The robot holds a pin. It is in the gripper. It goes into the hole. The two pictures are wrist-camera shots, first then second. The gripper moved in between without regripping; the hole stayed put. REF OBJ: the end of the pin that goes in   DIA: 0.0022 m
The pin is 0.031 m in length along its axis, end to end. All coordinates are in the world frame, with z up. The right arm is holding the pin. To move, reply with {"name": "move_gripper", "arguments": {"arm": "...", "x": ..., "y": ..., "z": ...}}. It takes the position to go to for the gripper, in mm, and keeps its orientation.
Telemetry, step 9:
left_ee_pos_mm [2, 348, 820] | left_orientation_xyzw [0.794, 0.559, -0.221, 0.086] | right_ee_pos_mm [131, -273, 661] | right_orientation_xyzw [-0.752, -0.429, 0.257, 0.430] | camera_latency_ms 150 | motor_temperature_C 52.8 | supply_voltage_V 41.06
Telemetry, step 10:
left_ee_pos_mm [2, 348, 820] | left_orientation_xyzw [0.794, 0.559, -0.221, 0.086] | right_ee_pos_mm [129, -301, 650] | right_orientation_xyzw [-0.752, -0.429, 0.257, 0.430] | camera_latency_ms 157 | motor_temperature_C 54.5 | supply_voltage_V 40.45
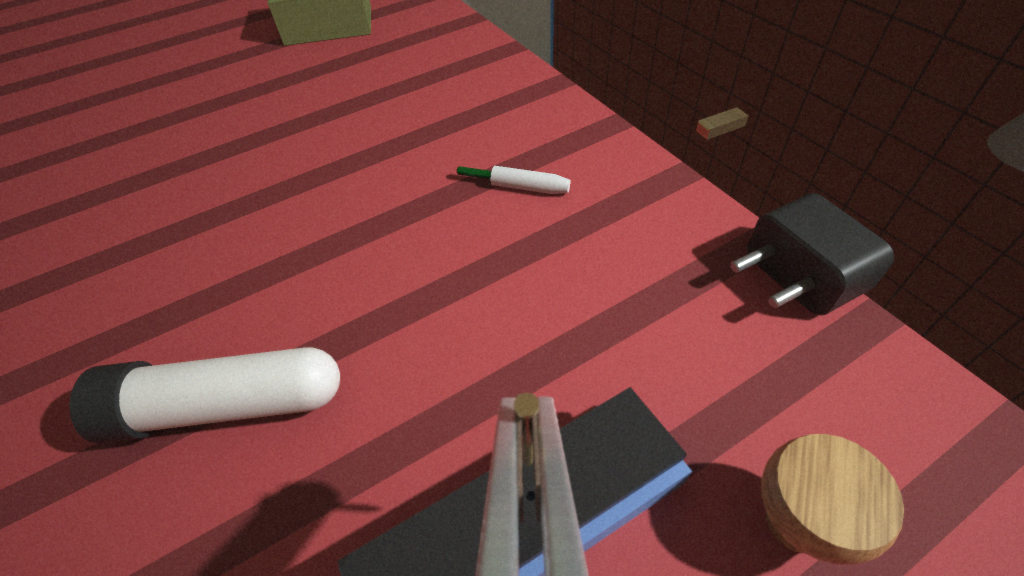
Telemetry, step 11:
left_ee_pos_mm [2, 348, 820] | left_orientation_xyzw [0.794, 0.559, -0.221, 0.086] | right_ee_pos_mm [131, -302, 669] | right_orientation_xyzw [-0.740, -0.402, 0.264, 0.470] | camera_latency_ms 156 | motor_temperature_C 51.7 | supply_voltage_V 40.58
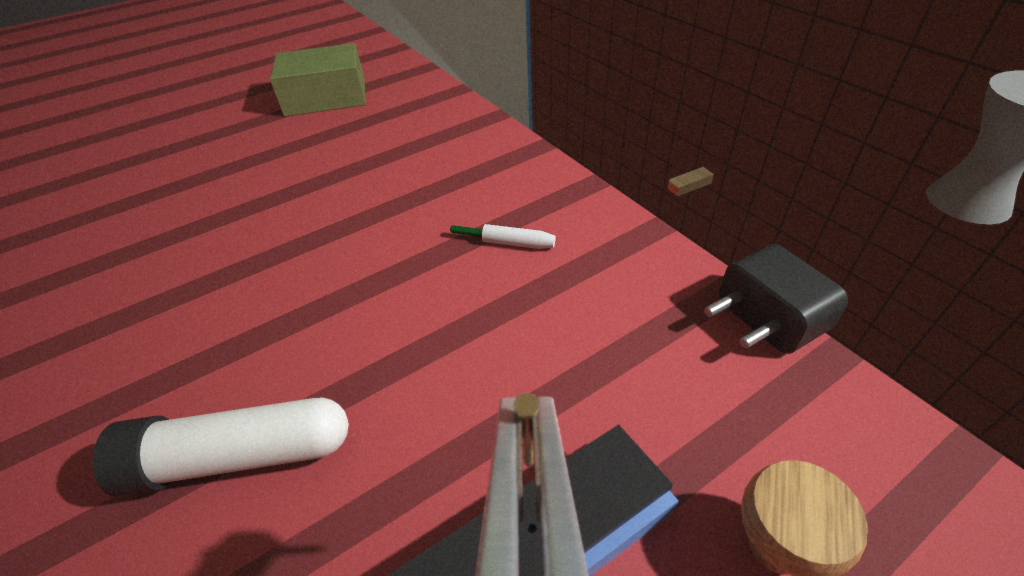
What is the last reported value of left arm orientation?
[0.794, 0.559, -0.221, 0.086]

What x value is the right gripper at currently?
131

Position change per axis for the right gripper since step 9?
[0, -29, 8]
